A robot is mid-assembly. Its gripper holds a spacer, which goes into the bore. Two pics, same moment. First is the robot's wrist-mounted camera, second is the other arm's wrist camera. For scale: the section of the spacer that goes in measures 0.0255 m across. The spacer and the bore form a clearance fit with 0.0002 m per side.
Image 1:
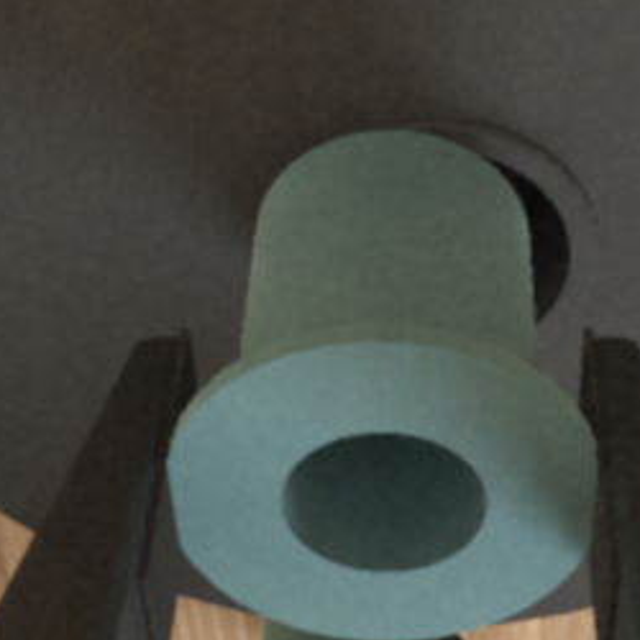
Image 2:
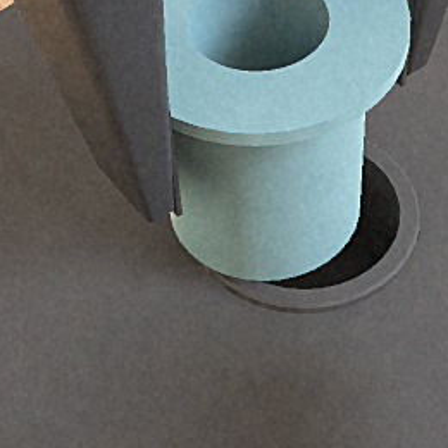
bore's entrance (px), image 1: (435, 261)
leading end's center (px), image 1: (392, 243)
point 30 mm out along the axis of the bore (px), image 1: (438, 490)
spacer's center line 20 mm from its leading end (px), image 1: (387, 389)
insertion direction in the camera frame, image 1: [-0.01, -0.67, 0.74]
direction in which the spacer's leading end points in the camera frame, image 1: [0.00, -0.67, 0.74]
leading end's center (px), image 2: (264, 203)
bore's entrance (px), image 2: (304, 210)
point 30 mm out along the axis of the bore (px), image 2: (305, 49)
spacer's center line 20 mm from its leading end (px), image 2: (260, 100)
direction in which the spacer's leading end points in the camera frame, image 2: [0.03, 0.59, 0.81]
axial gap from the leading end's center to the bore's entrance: 1 mm
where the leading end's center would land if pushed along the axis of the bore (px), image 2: (265, 209)
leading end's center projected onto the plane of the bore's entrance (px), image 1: (392, 234)
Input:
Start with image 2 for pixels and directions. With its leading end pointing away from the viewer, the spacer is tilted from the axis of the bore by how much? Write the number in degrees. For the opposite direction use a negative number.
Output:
0
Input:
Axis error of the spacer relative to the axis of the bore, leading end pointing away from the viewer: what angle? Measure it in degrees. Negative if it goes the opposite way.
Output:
0
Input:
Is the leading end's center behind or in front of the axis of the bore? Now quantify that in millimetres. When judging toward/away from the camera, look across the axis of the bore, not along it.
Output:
0 mm
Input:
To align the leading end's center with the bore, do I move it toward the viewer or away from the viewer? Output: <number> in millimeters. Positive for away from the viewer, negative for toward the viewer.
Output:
0
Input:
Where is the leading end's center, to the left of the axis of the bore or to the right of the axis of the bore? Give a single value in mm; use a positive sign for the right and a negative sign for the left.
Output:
-5
